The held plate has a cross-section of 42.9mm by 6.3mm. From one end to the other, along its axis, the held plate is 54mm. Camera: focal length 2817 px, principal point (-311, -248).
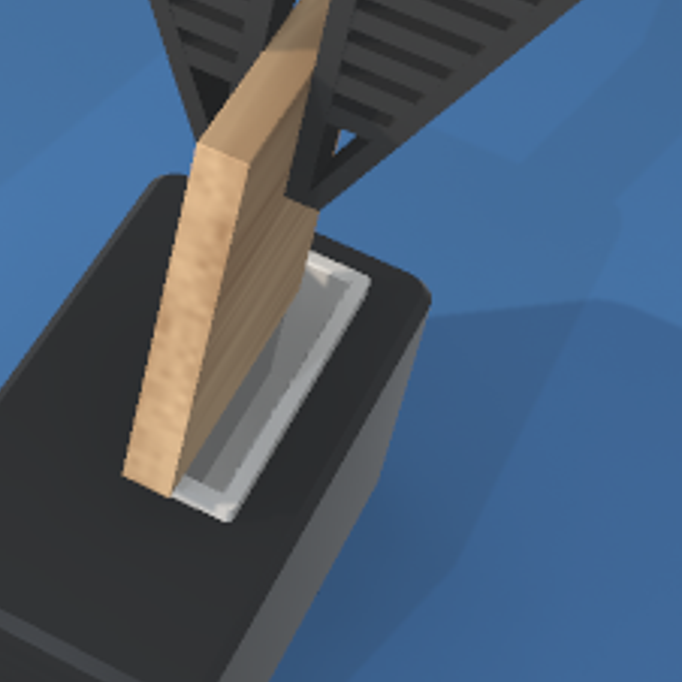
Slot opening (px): (262, 369)
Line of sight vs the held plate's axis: 45 deg
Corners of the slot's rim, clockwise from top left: (299, 258), (349, 281), (222, 490), (169, 464)
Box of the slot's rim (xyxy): [169, 258, 349, 490]
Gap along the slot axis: 1.1 mm
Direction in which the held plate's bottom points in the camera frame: [-0.07, 0.83, 0.56]
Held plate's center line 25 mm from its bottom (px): (249, 236)
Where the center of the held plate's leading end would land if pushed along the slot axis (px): (212, 385)
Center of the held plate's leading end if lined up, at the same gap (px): (264, 363)

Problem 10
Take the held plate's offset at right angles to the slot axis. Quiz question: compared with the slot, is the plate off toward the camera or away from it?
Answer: Toward it
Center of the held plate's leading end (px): (214, 379)
